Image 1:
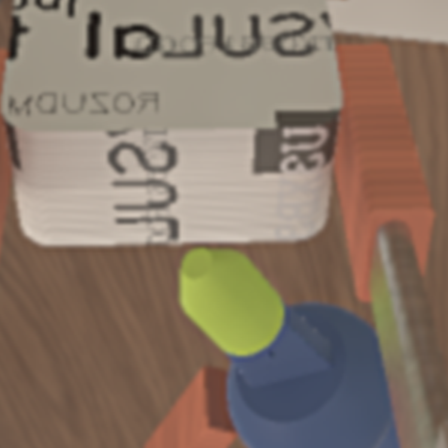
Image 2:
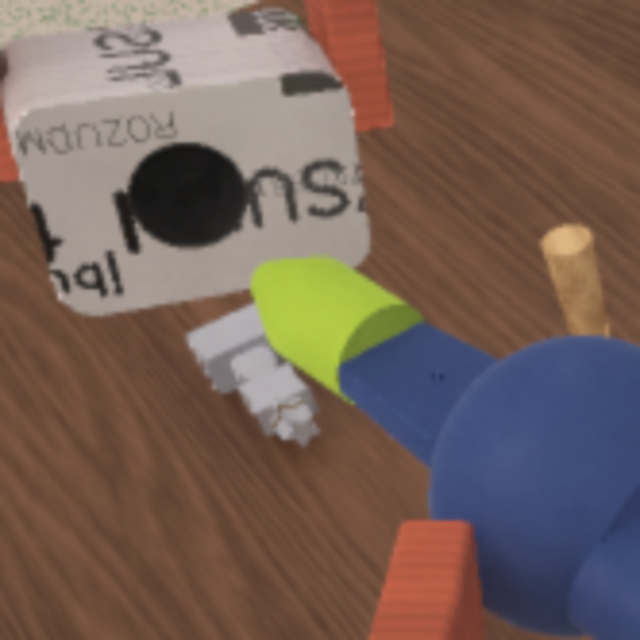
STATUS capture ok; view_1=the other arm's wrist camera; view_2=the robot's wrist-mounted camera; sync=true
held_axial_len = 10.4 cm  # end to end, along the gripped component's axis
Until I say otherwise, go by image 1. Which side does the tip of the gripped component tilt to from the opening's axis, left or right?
left
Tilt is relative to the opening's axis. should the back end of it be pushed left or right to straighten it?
left
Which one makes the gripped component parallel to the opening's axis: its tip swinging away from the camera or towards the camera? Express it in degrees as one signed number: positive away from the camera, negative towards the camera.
5
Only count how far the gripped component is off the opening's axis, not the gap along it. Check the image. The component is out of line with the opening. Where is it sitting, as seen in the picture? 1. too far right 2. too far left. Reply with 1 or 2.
1
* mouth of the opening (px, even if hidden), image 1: (160, 161)
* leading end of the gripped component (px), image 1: (196, 263)
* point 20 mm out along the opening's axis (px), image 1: (162, 233)
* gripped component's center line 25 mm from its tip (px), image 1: (248, 319)
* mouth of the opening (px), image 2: (189, 196)
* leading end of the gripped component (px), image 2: (269, 280)
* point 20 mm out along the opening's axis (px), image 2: (212, 256)
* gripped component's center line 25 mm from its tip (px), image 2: (384, 357)
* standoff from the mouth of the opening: 29.6 mm
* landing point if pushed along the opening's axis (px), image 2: (229, 190)
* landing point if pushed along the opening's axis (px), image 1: (197, 161)
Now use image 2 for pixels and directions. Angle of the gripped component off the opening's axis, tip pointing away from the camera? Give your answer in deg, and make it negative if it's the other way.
-9
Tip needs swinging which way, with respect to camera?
Away from the camera.
